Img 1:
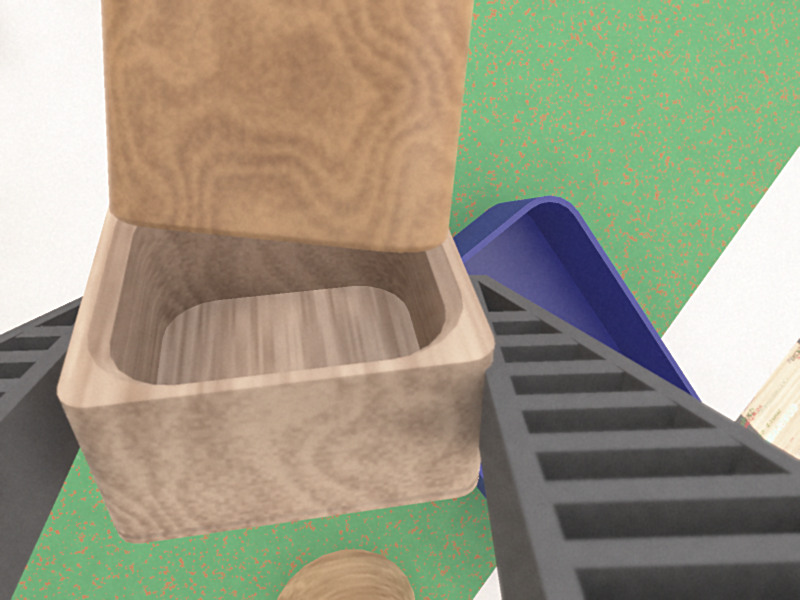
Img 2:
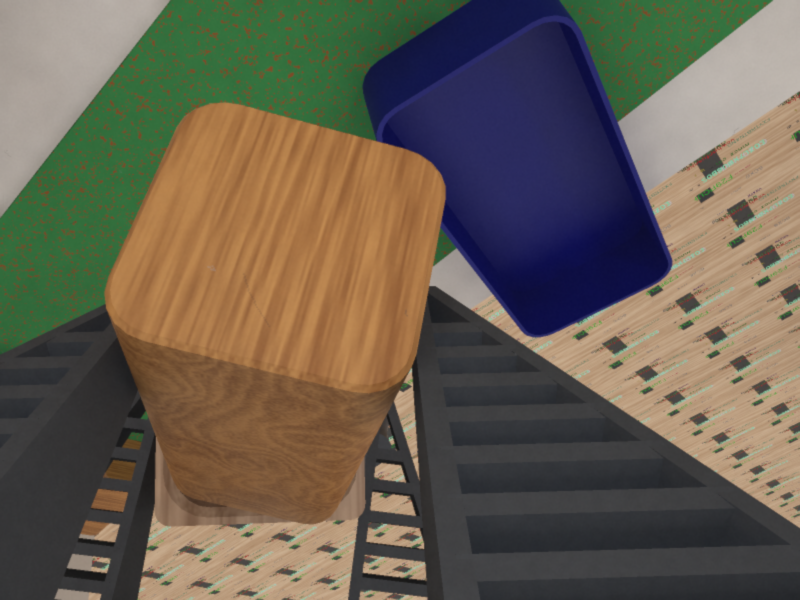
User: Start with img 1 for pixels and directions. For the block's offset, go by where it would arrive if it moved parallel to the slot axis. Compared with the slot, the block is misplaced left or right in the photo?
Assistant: Right
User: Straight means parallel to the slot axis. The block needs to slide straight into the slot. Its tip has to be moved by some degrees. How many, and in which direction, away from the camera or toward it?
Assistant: 20 degrees, away from the camera.
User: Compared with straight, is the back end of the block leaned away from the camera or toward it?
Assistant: Away from the camera
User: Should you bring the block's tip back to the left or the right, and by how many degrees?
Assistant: The right, 9°
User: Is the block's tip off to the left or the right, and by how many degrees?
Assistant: The left, 9°
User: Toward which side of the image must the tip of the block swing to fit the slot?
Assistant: Right
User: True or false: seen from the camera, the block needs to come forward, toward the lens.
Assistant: False
